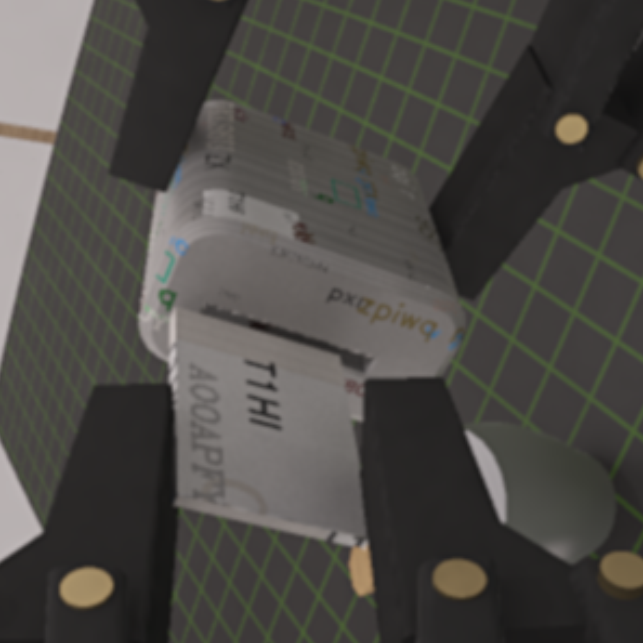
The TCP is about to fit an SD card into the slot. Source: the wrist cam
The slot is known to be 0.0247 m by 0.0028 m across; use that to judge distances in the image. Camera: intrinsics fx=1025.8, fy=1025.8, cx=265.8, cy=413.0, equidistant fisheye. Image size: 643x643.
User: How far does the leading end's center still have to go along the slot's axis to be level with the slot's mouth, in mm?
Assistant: 1.2 mm
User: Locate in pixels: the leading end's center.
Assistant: (256, 336)
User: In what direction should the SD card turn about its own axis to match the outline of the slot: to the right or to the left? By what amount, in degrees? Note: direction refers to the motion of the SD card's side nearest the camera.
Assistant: left, 2 degrees
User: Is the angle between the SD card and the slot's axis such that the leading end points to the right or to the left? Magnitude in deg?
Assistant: left, 2 degrees
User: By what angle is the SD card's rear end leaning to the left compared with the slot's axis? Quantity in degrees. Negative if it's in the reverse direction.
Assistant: -2
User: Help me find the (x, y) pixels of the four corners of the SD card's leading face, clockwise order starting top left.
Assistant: (175, 305), (339, 355), (332, 365), (169, 317)
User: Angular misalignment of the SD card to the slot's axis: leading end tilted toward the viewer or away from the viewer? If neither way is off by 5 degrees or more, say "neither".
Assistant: toward
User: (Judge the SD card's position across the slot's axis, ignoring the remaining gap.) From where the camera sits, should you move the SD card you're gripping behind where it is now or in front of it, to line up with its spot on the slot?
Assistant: Behind
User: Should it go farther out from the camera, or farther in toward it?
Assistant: Farther out from the camera, 2.0 mm.
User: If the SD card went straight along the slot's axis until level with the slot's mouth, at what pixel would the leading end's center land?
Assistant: (256, 331)
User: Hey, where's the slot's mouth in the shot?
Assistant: (288, 341)
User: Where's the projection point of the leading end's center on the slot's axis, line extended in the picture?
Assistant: (288, 346)
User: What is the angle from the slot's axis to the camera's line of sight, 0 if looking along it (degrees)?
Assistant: 35 degrees
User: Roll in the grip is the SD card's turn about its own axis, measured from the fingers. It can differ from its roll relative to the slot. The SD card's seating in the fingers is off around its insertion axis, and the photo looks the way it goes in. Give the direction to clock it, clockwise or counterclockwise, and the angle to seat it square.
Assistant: counterclockwise, 26°
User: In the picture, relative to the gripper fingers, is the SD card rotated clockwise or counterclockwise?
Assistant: It's rotated clockwise.
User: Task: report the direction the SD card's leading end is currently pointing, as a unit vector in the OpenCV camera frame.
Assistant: [-0.07, -0.70, 0.71]
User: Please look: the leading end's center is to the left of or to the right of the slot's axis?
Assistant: left
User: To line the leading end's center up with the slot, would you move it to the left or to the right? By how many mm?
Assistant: right, 4.2 mm
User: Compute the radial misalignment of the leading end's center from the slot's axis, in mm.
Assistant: 4.7 mm
